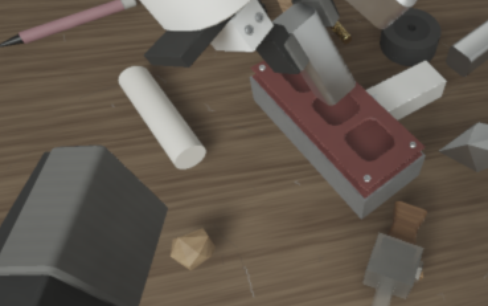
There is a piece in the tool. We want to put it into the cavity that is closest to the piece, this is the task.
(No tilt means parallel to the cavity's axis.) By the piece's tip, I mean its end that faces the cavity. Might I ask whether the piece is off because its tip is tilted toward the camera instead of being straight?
Yes

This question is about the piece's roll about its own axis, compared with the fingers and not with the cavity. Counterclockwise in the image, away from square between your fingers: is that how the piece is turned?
No

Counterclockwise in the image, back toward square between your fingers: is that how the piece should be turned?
Yes

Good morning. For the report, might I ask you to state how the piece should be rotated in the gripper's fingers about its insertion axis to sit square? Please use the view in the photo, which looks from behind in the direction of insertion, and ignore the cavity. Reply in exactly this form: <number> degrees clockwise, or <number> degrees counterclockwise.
23.1 degrees counterclockwise

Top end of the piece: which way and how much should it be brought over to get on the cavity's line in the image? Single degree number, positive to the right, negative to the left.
26.0°

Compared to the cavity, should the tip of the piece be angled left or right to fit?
Left.

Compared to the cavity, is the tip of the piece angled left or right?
Right.

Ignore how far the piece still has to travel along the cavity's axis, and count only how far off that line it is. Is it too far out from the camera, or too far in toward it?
Too far in toward the camera, 4.6 mm.
